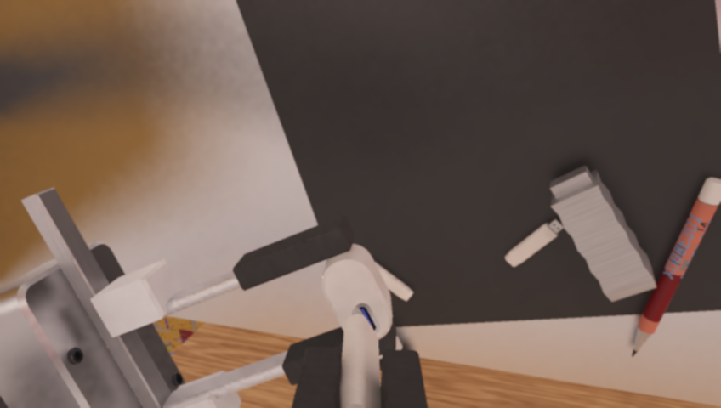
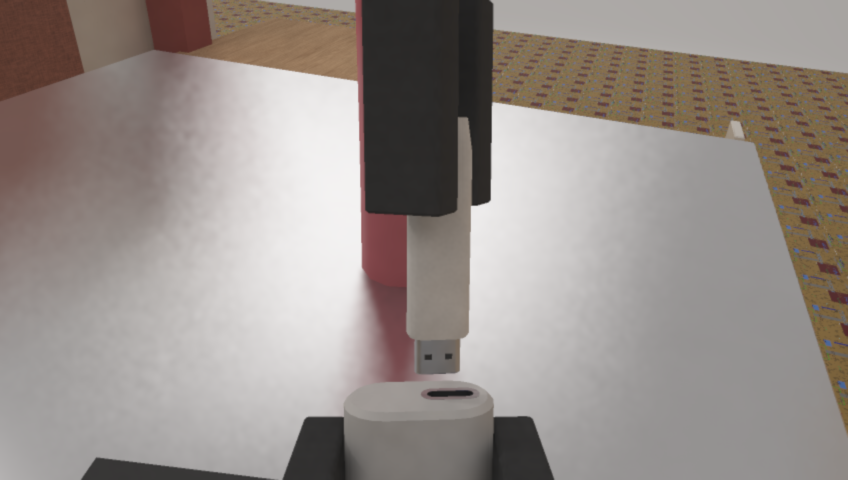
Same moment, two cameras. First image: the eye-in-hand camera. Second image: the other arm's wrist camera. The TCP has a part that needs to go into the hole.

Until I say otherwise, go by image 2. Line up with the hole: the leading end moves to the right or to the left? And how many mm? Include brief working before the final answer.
Leading end at (437, 372), hole at (450, 393)
Gap along the axis ≈ 4.4 mm
Pushed straight in, it lands at (437, 395)
Its miss has a component of 13.1 px to the left
Scale that way ≈ 5.46 px/mm
Offset = 13.1 / 5.46 = 2.4 mm
Answer: 2.4 mm right

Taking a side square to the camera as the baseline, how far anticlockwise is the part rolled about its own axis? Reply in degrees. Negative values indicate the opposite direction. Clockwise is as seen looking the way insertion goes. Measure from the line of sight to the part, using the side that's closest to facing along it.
+9

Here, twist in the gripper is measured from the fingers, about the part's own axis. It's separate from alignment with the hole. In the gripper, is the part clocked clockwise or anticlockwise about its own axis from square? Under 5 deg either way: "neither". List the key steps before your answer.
Across its leading end, its midline runs from (414, 372) to (459, 371)
Square in the fingers, that would run from (416, 368) to (458, 375)
So it's rolled about 32° anticlockwise
Answer: anticlockwise
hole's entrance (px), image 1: (366, 319)
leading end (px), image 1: (361, 319)
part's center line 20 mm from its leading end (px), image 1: (361, 356)
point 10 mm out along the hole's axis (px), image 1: (366, 335)
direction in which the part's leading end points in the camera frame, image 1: [0.00, -0.23, 0.97]
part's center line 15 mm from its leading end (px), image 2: (438, 291)
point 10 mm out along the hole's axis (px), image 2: (450, 341)
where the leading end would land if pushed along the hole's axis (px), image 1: (361, 312)
